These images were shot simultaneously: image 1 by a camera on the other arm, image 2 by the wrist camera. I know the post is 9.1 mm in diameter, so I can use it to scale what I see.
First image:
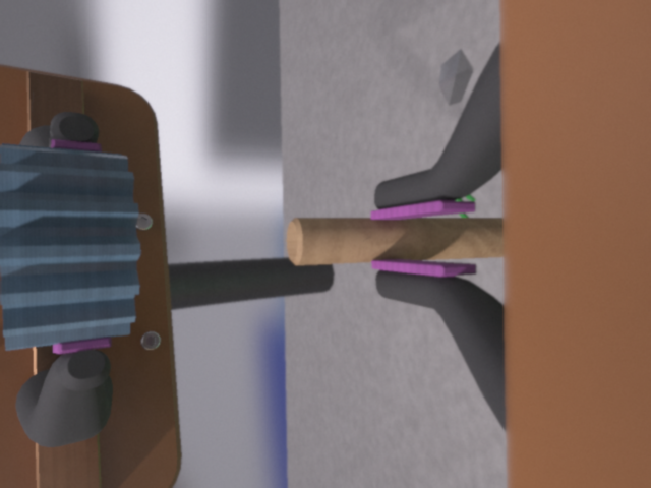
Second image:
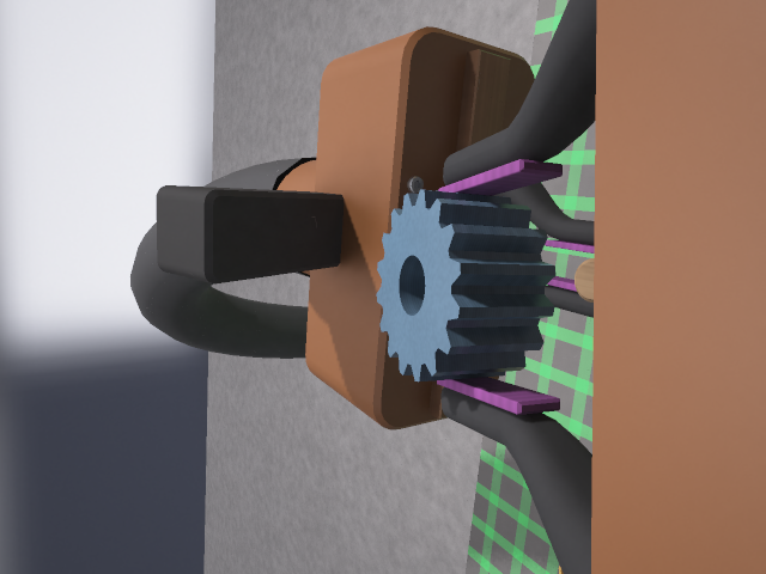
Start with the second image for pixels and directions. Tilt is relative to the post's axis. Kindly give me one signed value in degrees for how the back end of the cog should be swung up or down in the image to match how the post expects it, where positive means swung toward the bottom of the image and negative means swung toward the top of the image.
+3°
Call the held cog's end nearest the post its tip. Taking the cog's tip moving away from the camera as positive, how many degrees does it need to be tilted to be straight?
14°
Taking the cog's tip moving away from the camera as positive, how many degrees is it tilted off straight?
-14°
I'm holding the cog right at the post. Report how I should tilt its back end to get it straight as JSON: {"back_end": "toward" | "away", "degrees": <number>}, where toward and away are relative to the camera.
{"back_end": "toward", "degrees": 14}
